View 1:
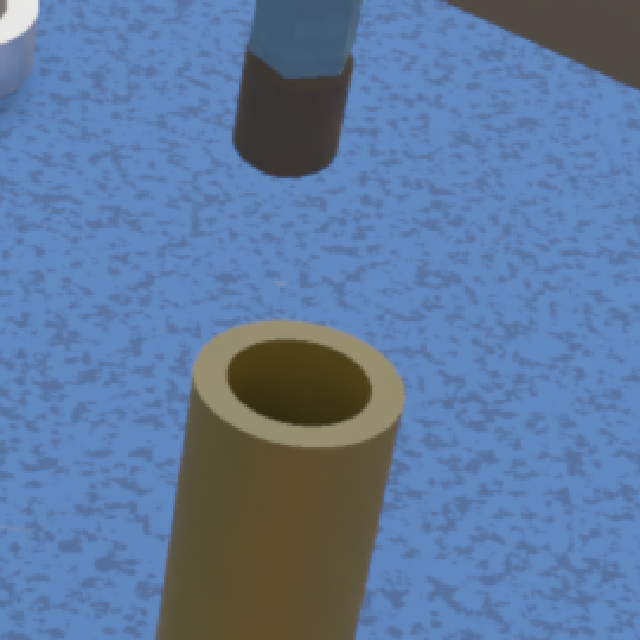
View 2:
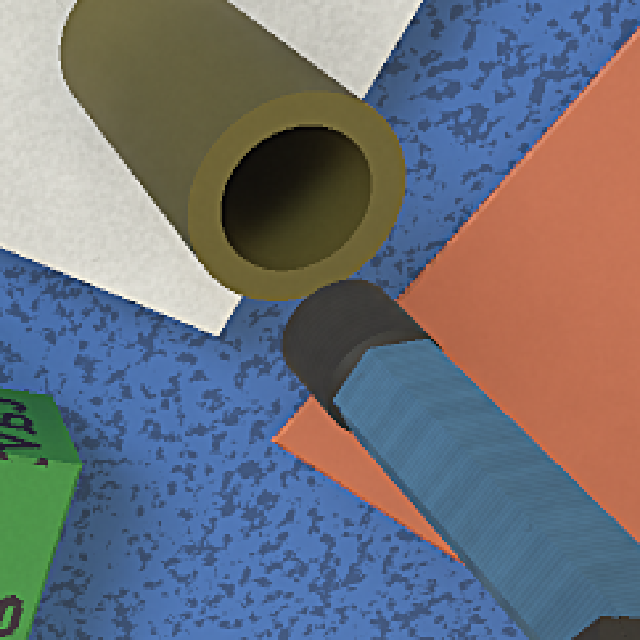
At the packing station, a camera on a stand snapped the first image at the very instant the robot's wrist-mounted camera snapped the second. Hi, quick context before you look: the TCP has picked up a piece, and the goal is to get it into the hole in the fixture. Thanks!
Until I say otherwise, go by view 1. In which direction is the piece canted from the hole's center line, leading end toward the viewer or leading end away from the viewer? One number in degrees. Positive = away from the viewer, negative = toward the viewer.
9
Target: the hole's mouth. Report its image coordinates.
[299, 382]
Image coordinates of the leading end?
[283, 152]
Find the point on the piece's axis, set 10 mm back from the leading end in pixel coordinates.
[301, 47]
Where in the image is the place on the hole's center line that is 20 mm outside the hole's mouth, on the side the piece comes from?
[336, 170]
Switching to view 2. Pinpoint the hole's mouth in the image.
[295, 199]
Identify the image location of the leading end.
[331, 325]
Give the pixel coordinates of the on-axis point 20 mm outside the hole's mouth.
[375, 278]
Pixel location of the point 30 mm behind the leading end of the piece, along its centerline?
[539, 546]
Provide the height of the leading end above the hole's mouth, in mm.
21 mm
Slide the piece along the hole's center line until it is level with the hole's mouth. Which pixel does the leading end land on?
[254, 238]
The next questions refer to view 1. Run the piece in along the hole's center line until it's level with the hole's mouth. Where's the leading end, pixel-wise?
[247, 374]
